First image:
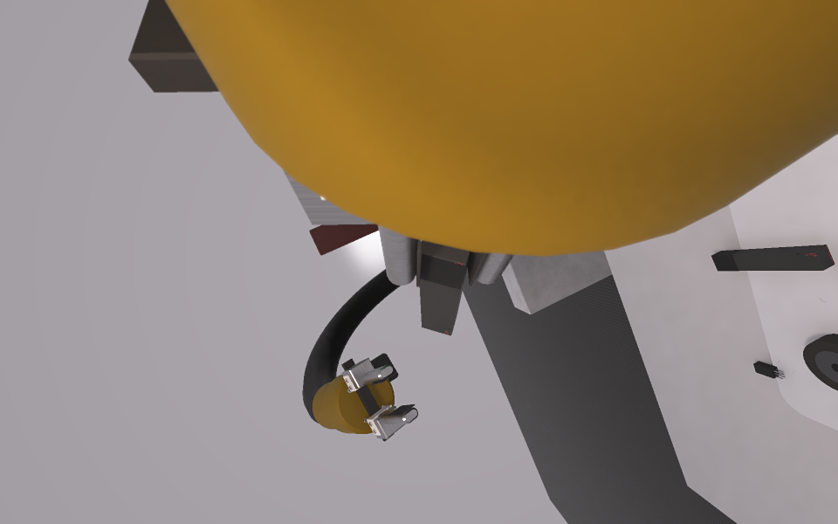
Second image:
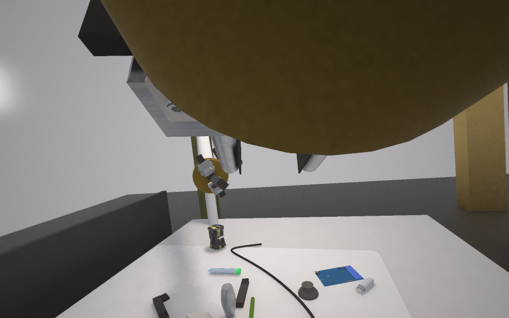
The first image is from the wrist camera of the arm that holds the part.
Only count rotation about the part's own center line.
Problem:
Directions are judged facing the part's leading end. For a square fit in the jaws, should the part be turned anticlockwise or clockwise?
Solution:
clockwise
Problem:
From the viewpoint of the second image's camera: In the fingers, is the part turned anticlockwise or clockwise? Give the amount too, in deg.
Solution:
18 deg anticlockwise
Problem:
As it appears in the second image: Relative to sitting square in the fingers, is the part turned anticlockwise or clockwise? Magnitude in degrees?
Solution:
18 deg anticlockwise
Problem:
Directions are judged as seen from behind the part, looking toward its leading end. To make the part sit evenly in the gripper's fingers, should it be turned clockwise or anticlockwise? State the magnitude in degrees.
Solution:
18 deg anticlockwise
